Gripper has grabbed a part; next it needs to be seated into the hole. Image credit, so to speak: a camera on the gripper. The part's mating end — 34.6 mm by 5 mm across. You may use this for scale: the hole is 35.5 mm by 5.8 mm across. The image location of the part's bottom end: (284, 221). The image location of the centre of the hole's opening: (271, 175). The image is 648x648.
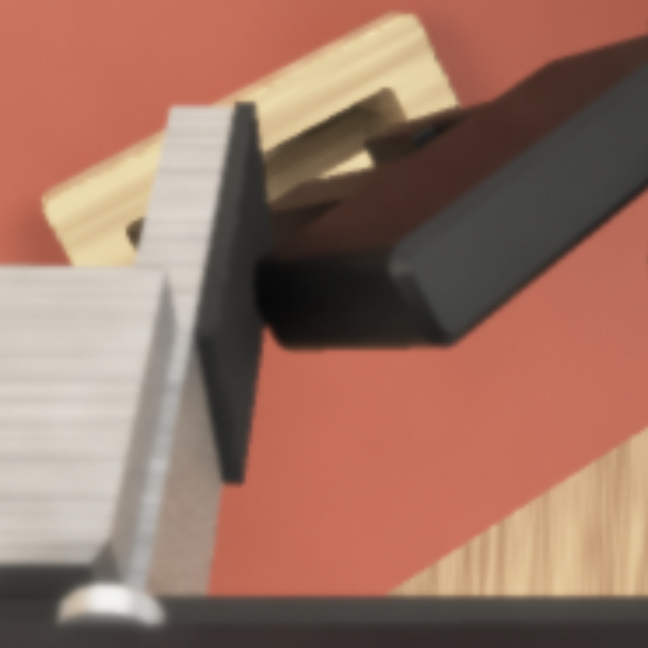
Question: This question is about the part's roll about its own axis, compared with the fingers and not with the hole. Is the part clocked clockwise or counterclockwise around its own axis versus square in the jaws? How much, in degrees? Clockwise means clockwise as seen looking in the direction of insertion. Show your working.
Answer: Across its leading end, its midline runs from (273, 199) to (296, 242)
Square in the fingers, that would run from (285, 196) to (284, 245)
So it's rolled about 34° counterclockwise
Answer: counterclockwise, 34 degrees
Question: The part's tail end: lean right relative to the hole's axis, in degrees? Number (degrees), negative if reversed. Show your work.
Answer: Leading end at (284, 221)
50 mm back along its center line: (601, 164)
If it were straight, that would be at (416, 330)
The difference has a component of 201.7 px right
At about 13.46 px/mm, that's 201.7 / 13.46 = 15.0 mm
Its tail end leans asin(15.0 / 50) = 17° that way, so its leading end points left
Answer: 17
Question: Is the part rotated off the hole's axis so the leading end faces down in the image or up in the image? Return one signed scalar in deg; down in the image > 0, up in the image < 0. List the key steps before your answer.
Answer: Leading end at (284, 221)
50 mm back along its center line: (601, 164)
If it were straight, that would be at (416, 330)
The difference has a component of 146.4 px up in the image
At about 14.08 px/mm, that's 146.4 / 14.08 = 10.4 mm
Its tail end leans asin(10.4 / 50) = 12° that way, so its leading end points down in the image
Answer: 12
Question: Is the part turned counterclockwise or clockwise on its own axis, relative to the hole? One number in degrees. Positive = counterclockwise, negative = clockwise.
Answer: 1
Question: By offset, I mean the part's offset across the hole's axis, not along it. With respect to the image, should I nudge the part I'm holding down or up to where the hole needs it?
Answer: up
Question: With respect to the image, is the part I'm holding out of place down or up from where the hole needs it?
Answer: down
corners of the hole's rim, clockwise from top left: (122, 227), (390, 83), (411, 126), (146, 271)
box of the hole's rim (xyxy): [122, 83, 411, 271]
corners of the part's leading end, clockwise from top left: (146, 282), (384, 126), (406, 167), (172, 327)
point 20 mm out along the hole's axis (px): (303, 198)
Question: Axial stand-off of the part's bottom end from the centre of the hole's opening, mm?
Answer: Can't tell exactly when looking along the axis: probably 20 to 38 mm. A side view would settle it.
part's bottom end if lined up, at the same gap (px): (313, 204)
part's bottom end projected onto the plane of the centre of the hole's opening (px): (246, 189)
